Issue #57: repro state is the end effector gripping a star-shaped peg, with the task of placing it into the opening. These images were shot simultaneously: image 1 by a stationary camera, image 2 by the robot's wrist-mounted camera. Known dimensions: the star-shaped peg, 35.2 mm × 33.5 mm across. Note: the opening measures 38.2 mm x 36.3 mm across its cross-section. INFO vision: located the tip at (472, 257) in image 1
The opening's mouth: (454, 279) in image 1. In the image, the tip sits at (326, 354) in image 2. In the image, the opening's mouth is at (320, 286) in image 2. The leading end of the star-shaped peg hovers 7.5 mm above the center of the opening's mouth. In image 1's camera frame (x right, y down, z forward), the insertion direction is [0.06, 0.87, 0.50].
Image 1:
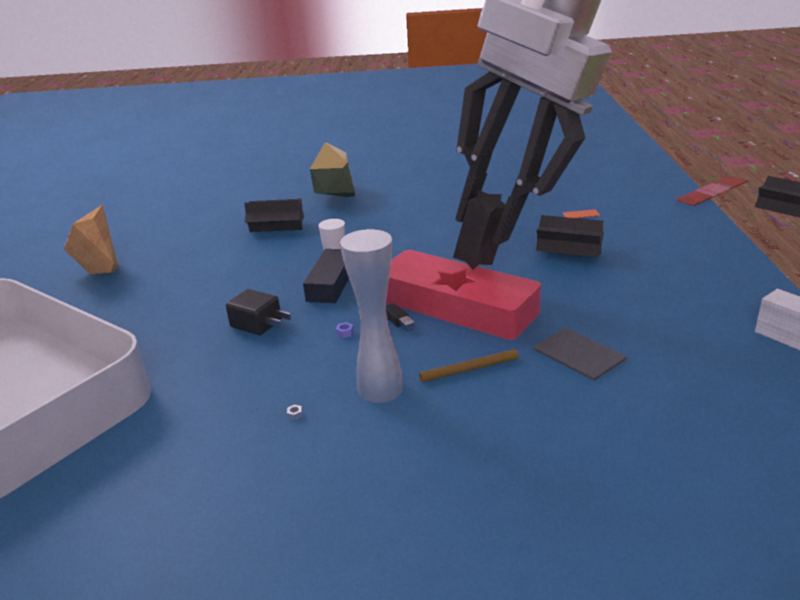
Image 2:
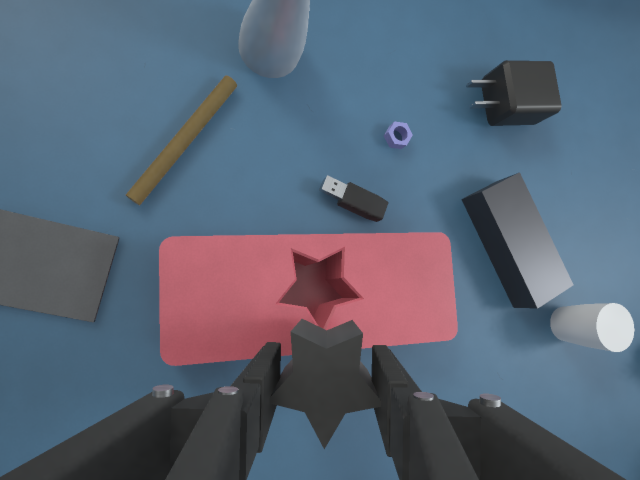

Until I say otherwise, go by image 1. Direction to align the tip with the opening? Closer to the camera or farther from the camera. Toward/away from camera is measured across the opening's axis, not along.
Closer

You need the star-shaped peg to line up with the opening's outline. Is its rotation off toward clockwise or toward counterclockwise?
It's off toward clockwise.

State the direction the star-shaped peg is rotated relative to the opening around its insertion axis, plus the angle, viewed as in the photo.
clockwise, 4°

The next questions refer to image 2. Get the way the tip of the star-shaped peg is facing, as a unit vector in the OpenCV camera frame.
[0.02, 0.11, 0.99]

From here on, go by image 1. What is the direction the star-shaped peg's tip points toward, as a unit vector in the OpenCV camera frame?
[-0.18, 0.76, 0.63]

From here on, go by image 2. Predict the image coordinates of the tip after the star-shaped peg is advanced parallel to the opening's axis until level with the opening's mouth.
(321, 352)

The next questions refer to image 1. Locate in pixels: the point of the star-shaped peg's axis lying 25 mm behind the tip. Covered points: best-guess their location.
(479, 234)

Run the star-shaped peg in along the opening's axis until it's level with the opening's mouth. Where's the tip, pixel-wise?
(472, 265)

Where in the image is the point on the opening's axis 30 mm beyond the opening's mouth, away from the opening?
(453, 247)

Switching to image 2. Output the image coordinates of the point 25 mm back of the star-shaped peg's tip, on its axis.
(326, 364)

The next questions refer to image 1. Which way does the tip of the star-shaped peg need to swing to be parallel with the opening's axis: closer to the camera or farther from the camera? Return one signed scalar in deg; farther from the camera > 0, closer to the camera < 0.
-9

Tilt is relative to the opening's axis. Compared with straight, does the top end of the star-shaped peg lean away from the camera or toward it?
toward

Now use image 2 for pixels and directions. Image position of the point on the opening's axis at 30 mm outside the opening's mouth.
(341, 284)

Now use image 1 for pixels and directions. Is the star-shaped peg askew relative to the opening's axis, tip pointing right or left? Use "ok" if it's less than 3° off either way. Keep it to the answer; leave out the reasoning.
Left

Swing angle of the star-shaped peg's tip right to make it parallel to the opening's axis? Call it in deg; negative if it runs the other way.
14

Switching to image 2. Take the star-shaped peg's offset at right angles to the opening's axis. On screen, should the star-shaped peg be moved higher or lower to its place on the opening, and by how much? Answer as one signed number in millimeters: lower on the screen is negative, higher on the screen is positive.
+28.6 mm

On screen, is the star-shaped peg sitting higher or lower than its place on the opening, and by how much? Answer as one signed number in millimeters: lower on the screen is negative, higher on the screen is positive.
-28.6 mm
